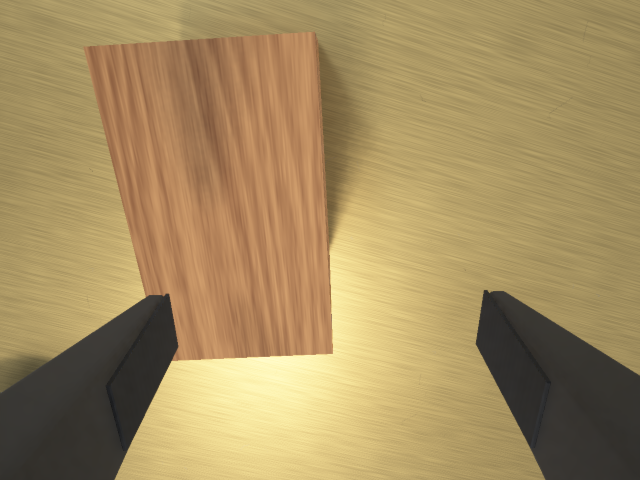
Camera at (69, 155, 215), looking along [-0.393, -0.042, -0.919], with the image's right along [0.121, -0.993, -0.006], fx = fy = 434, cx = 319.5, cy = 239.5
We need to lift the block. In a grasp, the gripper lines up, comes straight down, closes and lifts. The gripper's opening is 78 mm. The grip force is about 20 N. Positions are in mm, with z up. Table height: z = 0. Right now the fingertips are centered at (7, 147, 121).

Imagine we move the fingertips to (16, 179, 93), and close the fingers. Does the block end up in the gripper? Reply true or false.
false

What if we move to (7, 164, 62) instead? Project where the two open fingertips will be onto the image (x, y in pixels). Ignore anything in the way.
(175, 228) and (381, 225)

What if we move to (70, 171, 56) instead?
(160, 43) and (393, 39)
